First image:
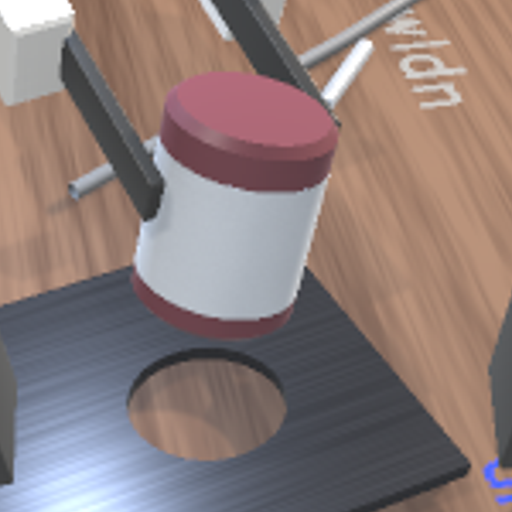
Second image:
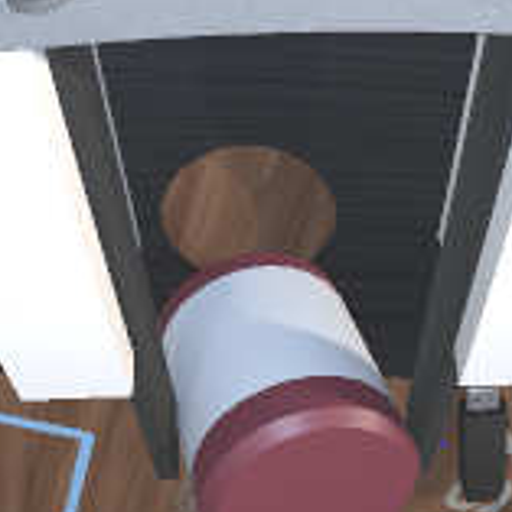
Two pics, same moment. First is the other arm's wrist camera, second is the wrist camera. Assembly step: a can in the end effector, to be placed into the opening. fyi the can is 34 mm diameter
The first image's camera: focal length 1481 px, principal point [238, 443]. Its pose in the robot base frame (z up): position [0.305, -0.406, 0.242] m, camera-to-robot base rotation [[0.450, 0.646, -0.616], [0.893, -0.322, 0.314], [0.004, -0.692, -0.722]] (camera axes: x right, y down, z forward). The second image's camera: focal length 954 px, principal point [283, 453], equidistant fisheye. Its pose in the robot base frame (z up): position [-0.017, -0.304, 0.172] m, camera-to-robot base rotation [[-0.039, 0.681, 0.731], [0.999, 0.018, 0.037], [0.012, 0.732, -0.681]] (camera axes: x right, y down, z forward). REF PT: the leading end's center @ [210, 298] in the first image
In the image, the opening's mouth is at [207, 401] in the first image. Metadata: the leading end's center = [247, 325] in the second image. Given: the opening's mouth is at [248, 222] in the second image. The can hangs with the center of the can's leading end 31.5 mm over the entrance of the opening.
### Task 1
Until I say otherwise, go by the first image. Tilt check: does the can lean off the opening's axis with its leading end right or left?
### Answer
Left
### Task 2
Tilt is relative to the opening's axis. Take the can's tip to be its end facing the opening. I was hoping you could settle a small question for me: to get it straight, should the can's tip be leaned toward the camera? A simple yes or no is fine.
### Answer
No
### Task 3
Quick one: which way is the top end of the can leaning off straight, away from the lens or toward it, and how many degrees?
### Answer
Away from the lens, 8°
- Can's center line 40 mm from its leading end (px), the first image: [250, 126]
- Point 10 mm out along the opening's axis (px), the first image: [206, 369]
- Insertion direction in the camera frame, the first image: [0.00, 0.69, 0.72]
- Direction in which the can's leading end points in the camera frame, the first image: [-0.20, 0.77, 0.60]
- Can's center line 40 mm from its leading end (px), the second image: [308, 483]
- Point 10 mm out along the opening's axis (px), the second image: [247, 249]
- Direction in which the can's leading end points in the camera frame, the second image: [-0.25, -0.69, 0.68]
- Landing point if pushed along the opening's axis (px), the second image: [250, 229]
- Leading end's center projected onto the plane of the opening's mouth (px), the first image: [212, 406]
